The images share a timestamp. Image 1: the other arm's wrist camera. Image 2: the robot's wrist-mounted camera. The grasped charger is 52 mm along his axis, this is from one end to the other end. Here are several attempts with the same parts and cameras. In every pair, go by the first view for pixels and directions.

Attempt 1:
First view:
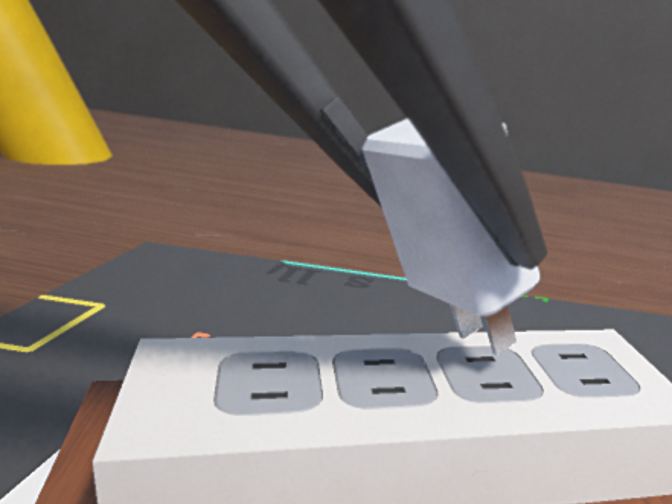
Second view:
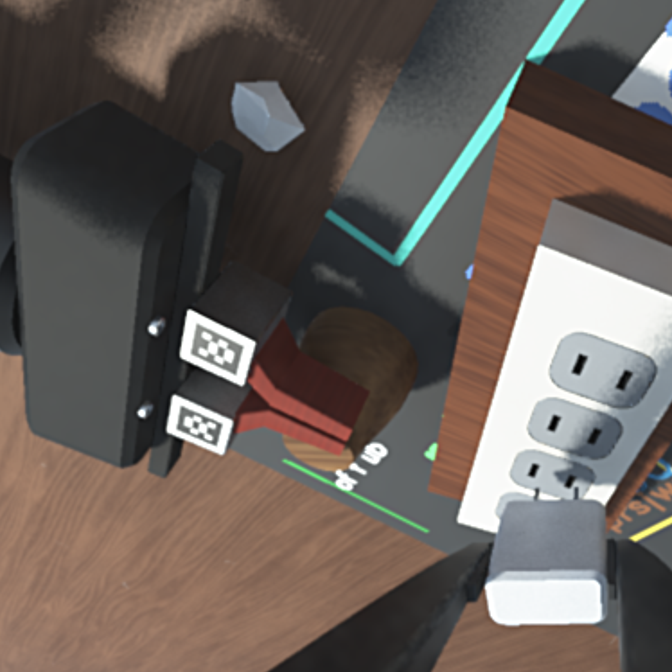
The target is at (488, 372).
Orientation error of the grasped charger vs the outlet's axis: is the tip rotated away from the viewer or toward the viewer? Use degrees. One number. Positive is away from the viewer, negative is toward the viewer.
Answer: 9
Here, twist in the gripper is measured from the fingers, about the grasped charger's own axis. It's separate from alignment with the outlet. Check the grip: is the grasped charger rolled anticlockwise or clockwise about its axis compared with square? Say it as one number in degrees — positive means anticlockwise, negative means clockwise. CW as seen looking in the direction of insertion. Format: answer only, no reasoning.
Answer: 0
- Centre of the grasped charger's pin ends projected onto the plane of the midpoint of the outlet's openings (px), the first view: (484, 365)
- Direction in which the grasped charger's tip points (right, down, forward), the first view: [0.26, 0.85, 0.46]

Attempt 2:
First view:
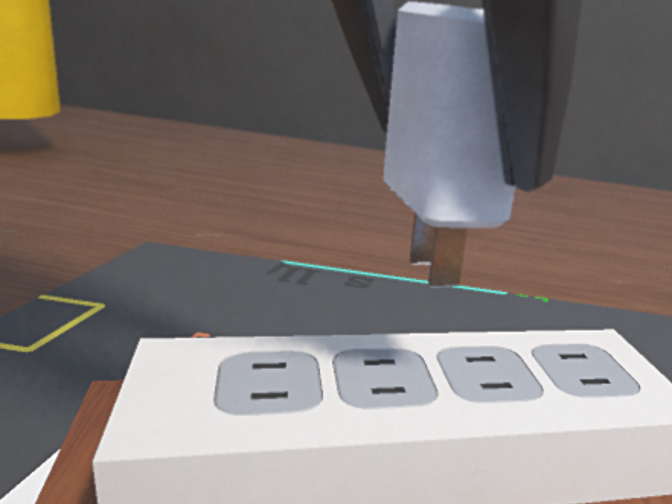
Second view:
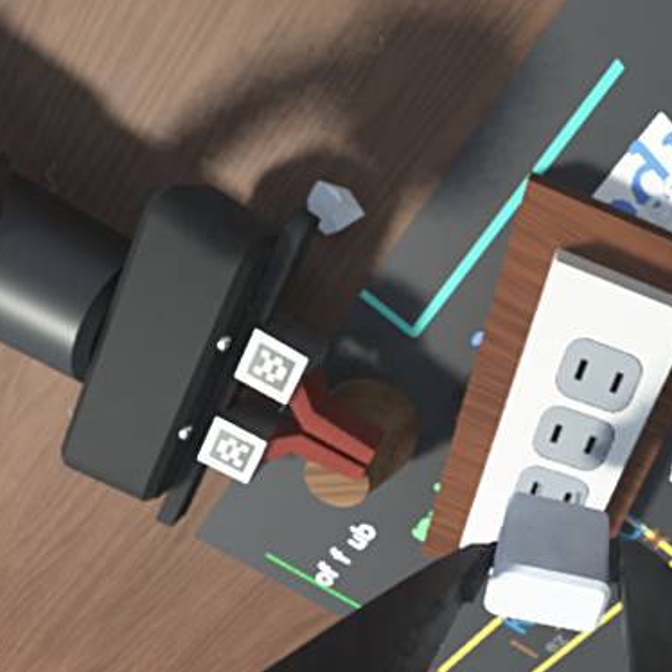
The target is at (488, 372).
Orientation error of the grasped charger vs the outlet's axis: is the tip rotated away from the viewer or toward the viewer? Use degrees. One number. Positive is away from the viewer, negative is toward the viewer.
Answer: 1
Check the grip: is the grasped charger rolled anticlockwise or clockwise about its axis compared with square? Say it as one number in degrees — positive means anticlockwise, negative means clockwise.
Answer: -17
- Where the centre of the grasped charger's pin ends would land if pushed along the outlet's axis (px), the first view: (422, 379)
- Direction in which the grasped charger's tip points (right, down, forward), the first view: [-0.13, 0.91, 0.39]

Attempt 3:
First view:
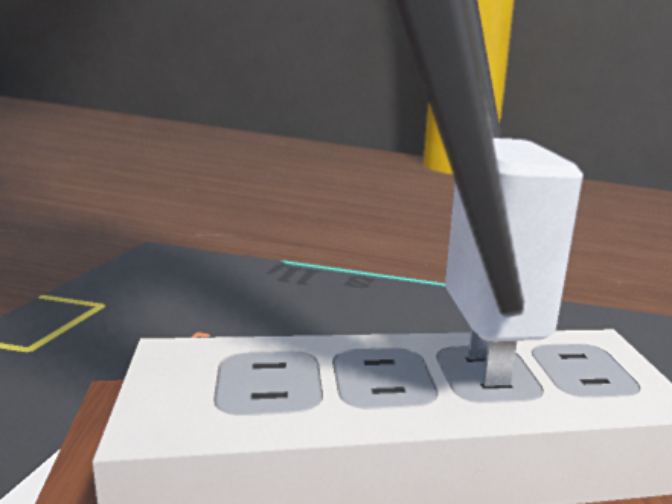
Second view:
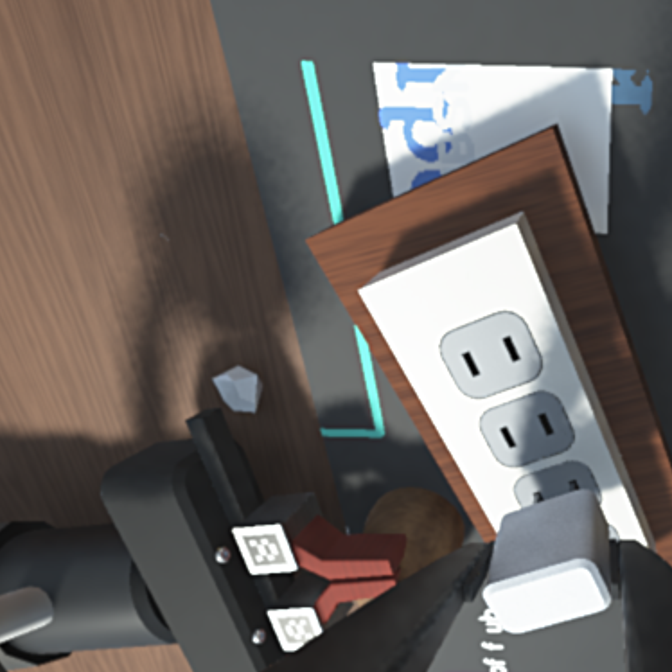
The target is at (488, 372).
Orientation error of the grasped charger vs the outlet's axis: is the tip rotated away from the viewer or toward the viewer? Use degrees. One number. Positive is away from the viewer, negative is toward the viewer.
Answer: 0
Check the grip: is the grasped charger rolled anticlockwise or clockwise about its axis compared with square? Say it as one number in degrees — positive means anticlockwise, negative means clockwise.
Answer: 19
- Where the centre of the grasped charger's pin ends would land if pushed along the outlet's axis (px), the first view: (488, 372)
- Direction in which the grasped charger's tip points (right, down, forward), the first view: [-0.10, 0.92, 0.38]

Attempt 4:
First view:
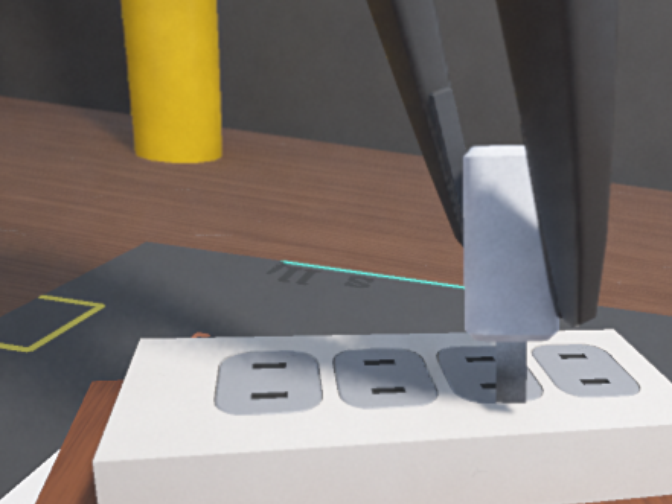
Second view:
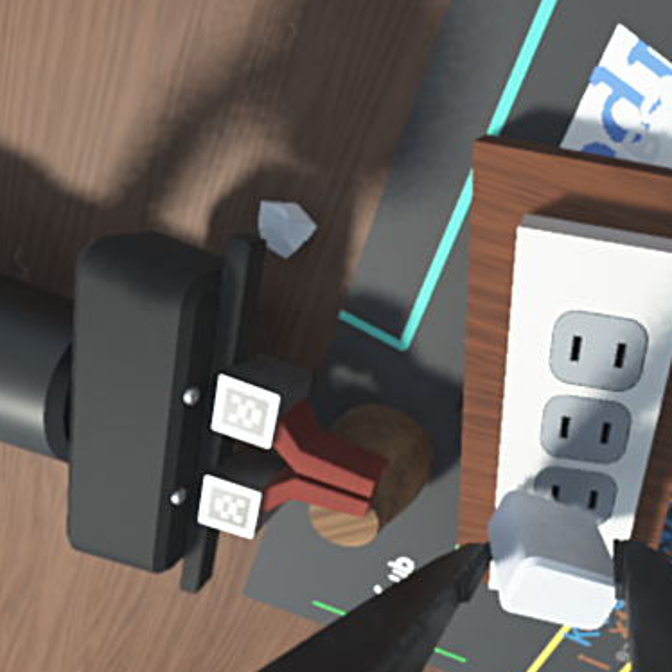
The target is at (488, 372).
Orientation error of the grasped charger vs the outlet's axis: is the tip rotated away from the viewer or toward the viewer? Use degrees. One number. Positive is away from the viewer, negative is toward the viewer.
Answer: -12
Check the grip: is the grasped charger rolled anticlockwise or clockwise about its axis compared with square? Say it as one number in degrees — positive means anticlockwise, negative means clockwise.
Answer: -31
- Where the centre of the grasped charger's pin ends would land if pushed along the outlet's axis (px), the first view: (509, 401)
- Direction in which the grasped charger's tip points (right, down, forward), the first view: [0.01, 0.99, 0.16]

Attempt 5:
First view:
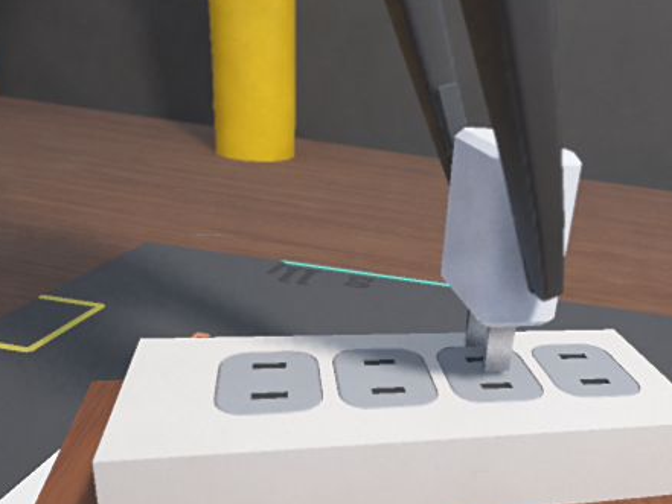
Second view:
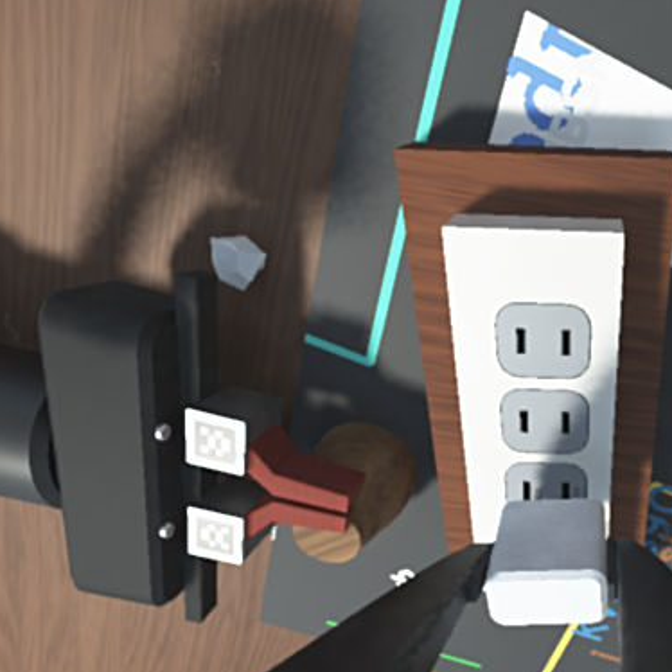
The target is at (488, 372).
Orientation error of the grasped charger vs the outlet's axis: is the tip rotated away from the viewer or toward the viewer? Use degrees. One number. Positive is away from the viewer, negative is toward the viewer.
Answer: 0
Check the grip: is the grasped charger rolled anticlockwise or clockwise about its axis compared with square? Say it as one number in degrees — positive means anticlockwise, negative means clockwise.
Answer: 1
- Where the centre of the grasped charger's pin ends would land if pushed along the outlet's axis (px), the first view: (484, 364)
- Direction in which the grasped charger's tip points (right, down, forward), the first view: [-0.10, 0.92, 0.37]

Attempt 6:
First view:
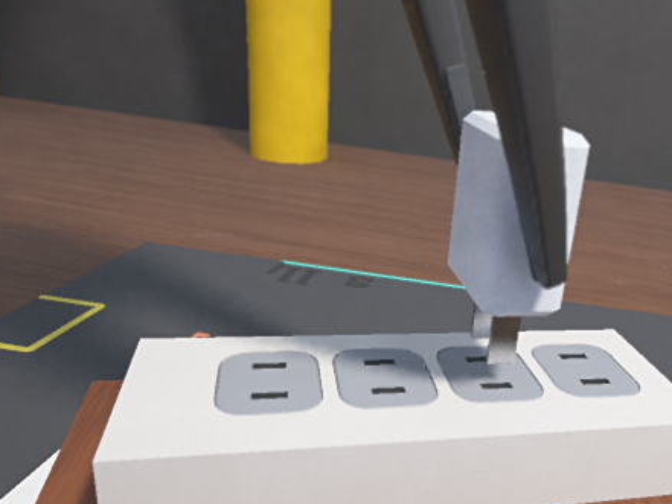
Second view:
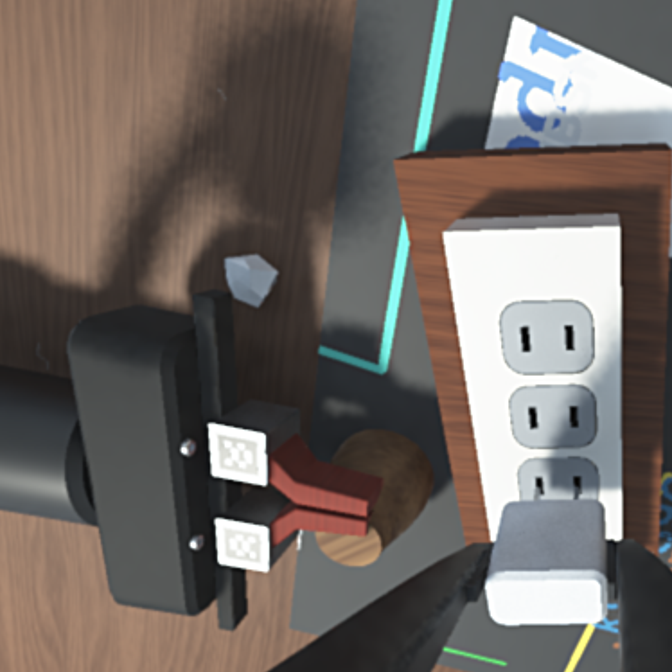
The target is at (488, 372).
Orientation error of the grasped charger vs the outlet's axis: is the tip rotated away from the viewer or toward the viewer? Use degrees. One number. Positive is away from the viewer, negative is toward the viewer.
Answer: 0
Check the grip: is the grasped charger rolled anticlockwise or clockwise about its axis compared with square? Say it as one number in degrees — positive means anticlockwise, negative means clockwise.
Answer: 0
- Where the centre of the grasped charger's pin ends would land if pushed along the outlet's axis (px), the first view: (488, 372)
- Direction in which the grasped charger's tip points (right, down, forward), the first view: [-0.10, 0.92, 0.37]
